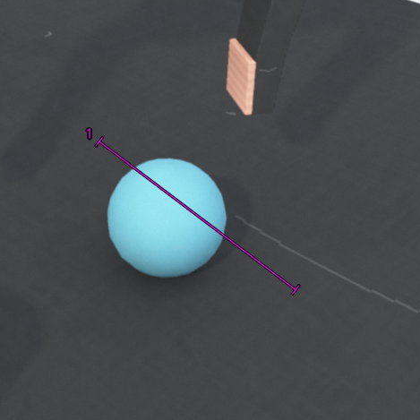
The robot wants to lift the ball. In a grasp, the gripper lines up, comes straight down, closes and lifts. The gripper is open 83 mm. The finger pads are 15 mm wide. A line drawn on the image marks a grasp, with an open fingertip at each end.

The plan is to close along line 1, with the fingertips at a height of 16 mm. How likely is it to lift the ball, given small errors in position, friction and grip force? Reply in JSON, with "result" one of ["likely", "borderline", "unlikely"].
{"result": "likely"}
